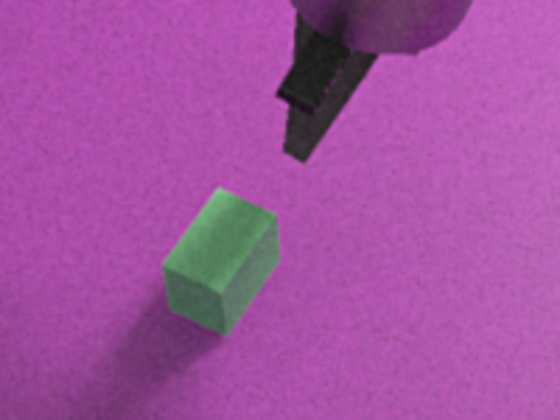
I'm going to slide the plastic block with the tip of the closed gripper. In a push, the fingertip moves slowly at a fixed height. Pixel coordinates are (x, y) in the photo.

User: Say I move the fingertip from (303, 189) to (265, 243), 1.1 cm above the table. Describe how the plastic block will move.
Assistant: It slides, and turns clockwise by about 10° (seen from above).
